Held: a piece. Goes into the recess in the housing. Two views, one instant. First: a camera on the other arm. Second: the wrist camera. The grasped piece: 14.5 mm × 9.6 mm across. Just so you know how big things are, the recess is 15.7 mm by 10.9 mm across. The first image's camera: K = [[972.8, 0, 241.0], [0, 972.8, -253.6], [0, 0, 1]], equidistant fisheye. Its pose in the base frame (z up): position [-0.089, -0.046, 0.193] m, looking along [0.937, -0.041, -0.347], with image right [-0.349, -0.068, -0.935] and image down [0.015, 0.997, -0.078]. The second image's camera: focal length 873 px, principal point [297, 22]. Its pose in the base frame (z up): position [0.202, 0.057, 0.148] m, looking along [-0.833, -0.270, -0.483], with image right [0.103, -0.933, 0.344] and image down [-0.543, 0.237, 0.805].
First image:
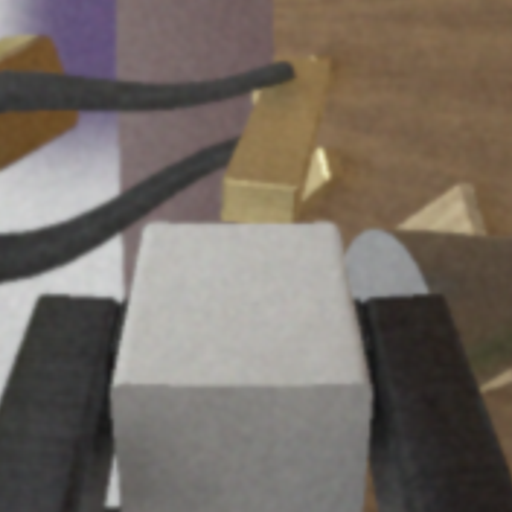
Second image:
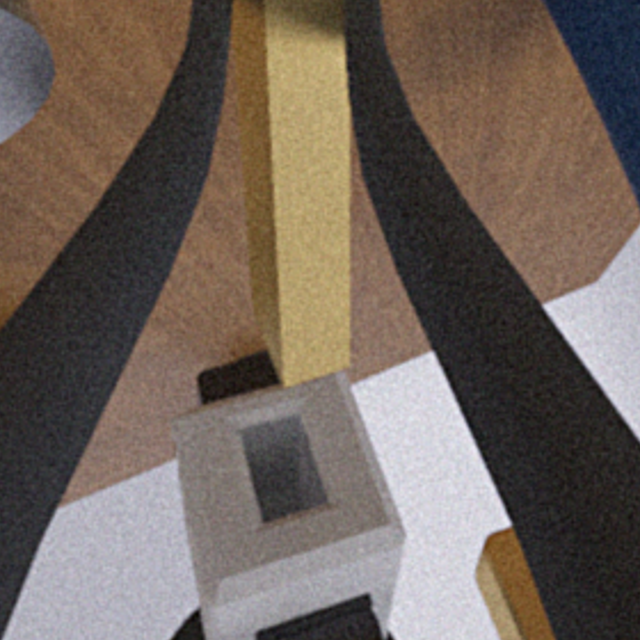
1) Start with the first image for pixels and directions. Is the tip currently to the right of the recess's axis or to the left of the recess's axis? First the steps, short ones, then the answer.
Tip at [259, 206], recess at [249, 297]
Gap along the axis ≈ 28.7 mm
Pushed straight in, it lands at [261, 282]
Its miss has a component of 12.9 px right
Scale that way ≈ 6.13 px/mm
Offset = 12.9 / 6.13 = 2.1 mm
Final answer: Right
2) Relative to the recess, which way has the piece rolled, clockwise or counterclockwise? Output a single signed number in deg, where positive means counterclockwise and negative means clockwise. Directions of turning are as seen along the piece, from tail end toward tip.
3
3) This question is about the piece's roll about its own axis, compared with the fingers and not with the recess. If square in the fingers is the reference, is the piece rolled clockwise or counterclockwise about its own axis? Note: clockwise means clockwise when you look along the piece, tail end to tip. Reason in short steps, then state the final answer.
Across its tip, its midline runs from [225, 202] to [292, 209]
Square in the fingers, that would run from [226, 212] to [291, 199]
So it's rolled about 20° counterclockwise
Final answer: Counterclockwise
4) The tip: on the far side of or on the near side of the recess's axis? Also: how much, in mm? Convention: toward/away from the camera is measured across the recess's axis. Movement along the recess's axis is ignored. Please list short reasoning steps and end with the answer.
The first image: tip at [259, 206], recess at [249, 297]
The second image: tip at [299, 342], recess at [282, 459]
Let g be the gap along the axis, d the offset away from the first image's camera, and s the offset to the right in the first image
s ≈ 2.1 mm
In the first image it looks 18.0 mm out along the axis: 0.54 g - 0.84 d + 0.01 s = 18.0
In the second image it looks 2.4 mm across the axis (right is positive): -0.96 d - 0.27 s = 2.4
Solving: g = 28.5 mm, d = -3.1 mm
Final answer: 3.1 mm to the near side
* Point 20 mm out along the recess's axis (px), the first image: [248, 241]
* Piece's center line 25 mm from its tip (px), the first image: [276, 154]
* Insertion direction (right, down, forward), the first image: [0.00, 0.00, -1.00]
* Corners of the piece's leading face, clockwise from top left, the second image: [258, 318], [310, 302], [342, 368], [287, 385]
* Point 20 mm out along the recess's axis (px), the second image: [282, 393]
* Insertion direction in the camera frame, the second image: [-0.02, 0.80, 0.60]
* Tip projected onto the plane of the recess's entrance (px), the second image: [296, 442]
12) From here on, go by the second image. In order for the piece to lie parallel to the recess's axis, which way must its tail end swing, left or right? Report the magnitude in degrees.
3° right
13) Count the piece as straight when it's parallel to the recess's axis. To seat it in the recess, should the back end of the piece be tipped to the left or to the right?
right
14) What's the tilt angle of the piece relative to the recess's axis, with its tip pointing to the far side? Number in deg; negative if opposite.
-9
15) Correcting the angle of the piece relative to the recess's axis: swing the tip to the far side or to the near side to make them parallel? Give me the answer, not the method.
Far side
